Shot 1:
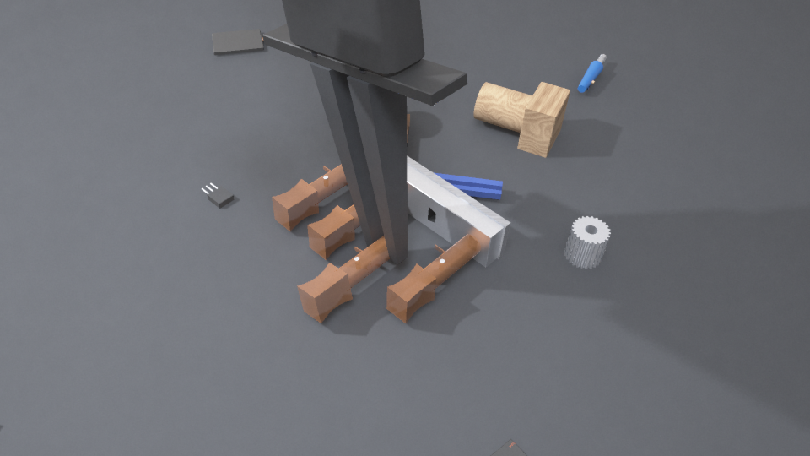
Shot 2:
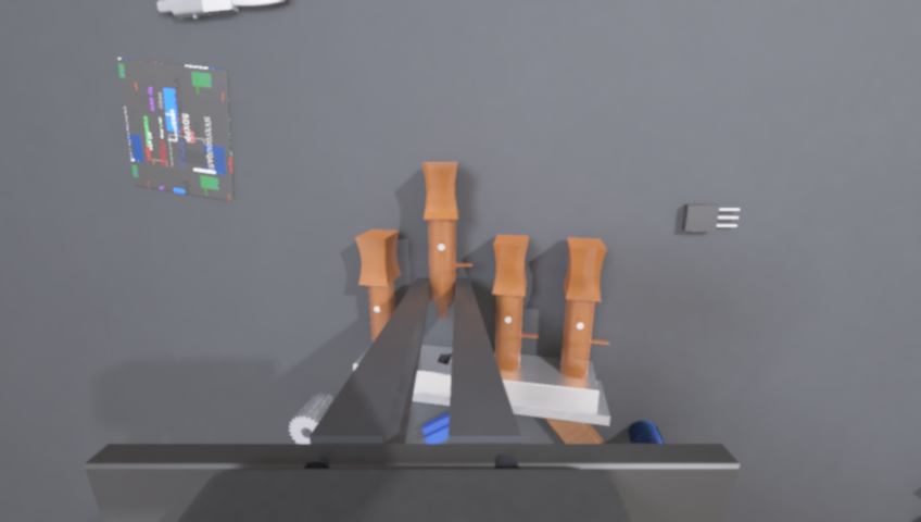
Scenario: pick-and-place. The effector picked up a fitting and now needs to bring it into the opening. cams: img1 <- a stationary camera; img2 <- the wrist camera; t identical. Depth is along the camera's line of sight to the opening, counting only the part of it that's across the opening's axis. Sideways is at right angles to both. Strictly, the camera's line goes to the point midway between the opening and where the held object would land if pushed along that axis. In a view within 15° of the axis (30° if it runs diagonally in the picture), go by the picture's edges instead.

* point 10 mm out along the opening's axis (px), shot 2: (444, 341)
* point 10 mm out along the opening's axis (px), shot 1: (420, 223)
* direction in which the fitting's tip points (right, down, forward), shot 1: [0.69, -0.51, 0.52]
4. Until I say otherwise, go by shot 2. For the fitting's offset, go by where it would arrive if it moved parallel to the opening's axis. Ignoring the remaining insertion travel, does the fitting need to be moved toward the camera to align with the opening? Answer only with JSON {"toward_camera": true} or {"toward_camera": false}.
{"toward_camera": false}
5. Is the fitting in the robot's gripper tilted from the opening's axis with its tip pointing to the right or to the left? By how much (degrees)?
0°
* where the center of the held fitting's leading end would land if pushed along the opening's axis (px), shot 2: (443, 360)
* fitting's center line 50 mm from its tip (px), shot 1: (342, 280)
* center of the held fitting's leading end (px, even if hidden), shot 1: (403, 234)
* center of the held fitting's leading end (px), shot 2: (443, 315)
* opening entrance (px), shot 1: (431, 215)
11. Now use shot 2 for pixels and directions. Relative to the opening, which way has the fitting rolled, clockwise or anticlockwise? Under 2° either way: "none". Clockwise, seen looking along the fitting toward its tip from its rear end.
anticlockwise
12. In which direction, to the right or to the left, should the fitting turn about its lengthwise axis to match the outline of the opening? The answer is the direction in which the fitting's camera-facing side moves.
left
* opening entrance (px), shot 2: (444, 358)
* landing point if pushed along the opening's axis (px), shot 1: (432, 213)
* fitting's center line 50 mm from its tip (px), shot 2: (441, 216)
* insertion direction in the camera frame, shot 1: [0.69, -0.51, 0.52]
